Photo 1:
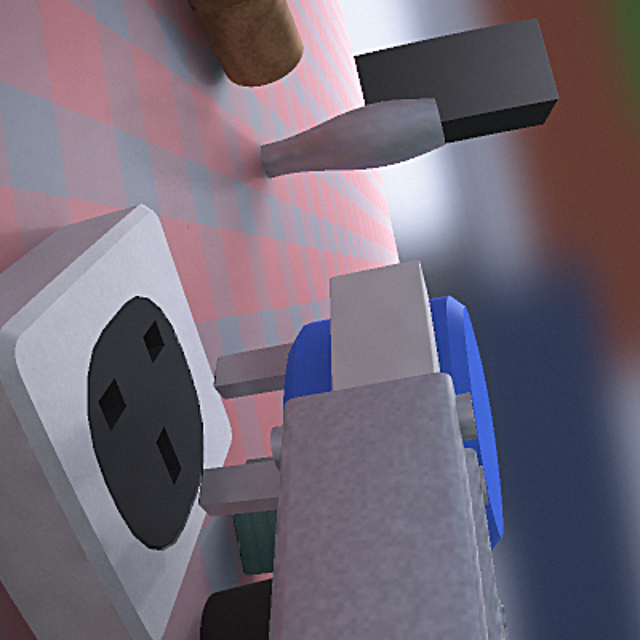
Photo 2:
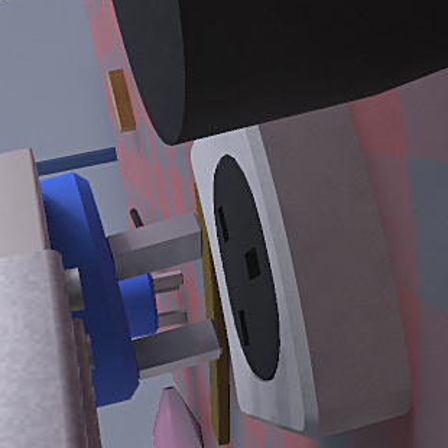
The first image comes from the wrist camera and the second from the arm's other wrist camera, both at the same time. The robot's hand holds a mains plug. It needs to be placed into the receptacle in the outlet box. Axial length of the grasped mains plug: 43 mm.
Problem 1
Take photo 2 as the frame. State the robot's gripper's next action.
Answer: Tilt the mains plug's back end 4° up in the image, pivoting on its tip. Twist it 26° clockwise, as seen from its back end. Move the mains plug 3.4 mm down in the image and 11.5 mm away from the camera. Then slide it straight in.
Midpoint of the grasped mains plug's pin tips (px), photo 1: (235, 460)
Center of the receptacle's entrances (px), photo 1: (154, 419)
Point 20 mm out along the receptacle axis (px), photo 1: (267, 400)
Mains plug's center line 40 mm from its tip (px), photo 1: (466, 426)
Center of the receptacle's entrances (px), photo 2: (243, 269)
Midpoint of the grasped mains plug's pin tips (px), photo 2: (200, 259)
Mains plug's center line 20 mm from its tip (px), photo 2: (92, 289)
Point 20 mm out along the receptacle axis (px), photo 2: (145, 289)
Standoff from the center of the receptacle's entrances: 10.4 mm
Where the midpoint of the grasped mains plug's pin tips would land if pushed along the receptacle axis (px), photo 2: (255, 248)
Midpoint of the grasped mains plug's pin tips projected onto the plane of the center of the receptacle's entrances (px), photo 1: (180, 468)
